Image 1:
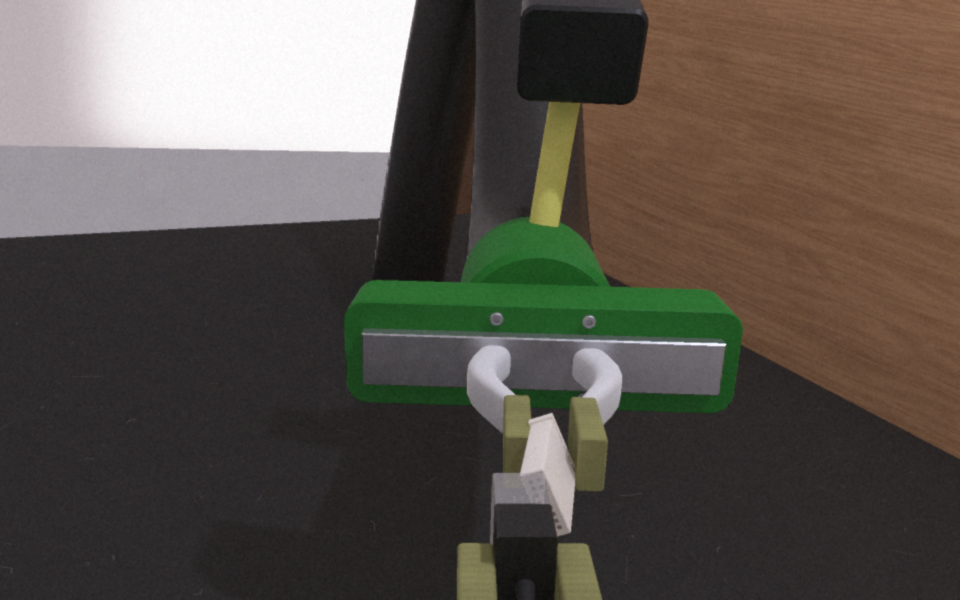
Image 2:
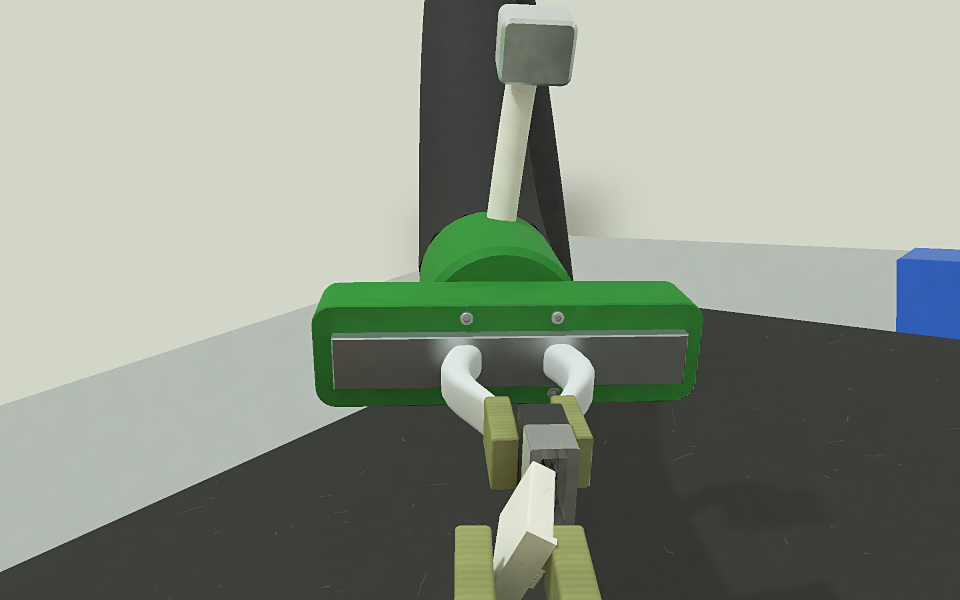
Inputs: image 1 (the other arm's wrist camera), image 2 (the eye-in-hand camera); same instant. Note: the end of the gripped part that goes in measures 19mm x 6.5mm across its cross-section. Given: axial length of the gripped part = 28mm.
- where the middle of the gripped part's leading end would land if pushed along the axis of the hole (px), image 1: [546, 512]
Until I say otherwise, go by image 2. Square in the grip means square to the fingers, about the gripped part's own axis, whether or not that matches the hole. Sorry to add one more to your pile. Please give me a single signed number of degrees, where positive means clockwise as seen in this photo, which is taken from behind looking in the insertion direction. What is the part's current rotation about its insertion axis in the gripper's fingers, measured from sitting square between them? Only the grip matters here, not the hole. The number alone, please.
24
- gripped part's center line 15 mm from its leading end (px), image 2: [523, 532]
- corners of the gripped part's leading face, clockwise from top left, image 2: [532, 459], [556, 471], [521, 526], [499, 515]
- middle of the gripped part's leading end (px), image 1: [545, 504]
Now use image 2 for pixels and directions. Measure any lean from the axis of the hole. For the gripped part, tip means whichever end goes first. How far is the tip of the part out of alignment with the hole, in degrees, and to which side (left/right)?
11 degrees, right
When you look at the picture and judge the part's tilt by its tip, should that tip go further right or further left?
The tip should go further left.
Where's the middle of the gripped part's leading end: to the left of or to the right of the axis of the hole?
left
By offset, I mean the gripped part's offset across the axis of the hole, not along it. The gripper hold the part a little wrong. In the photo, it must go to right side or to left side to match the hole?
Right side
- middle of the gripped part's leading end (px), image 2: [527, 494]
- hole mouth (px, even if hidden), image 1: [517, 518]
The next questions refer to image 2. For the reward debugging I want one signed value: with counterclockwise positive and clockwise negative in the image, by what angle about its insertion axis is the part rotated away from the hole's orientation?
-24°
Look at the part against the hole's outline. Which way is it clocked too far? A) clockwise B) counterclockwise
A
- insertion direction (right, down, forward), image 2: [-0.08, -0.33, 0.94]
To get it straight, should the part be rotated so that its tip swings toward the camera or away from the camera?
Toward the camera
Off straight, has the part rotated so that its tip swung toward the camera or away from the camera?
Away from the camera
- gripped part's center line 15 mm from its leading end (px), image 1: [550, 472]
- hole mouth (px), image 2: [552, 491]
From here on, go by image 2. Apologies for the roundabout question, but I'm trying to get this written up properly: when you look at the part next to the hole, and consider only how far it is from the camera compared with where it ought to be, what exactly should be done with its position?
Move it farther from the camera
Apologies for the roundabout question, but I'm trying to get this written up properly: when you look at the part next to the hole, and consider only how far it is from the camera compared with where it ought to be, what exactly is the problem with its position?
It's too close to the camera
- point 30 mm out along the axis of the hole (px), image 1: [509, 453]
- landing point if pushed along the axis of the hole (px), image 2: [525, 486]
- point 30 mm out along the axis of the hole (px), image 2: [576, 572]
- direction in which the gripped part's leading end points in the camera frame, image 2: [0.12, -0.33, 0.94]
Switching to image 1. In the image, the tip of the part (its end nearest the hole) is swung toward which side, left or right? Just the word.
left
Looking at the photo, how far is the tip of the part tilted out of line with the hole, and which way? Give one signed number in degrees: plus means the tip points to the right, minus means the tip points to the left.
-11°
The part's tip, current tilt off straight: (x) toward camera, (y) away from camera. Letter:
x
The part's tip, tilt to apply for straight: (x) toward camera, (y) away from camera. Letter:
y
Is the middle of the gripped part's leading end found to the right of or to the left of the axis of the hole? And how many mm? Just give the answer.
7.3 mm right
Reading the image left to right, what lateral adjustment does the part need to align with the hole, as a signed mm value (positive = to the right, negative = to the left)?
-7.3 mm
